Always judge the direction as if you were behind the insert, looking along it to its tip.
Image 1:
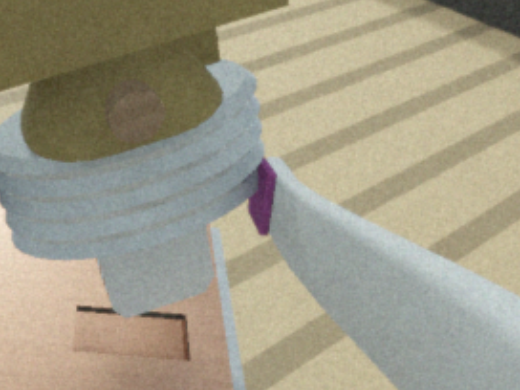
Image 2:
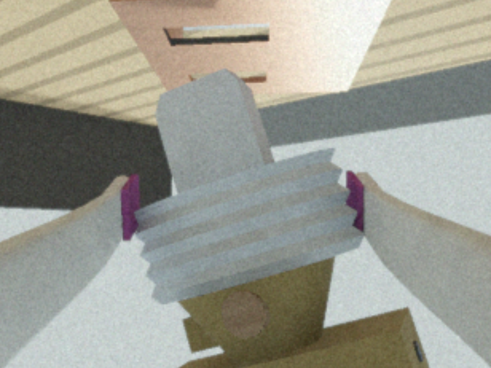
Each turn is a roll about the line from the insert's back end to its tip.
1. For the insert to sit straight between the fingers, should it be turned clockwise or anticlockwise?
Clockwise
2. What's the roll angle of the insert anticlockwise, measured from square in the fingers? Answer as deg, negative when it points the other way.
18
